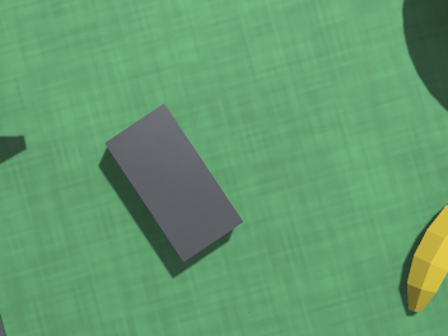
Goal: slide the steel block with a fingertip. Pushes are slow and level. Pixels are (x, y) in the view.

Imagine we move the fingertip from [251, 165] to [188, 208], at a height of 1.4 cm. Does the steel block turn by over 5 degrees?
Yes
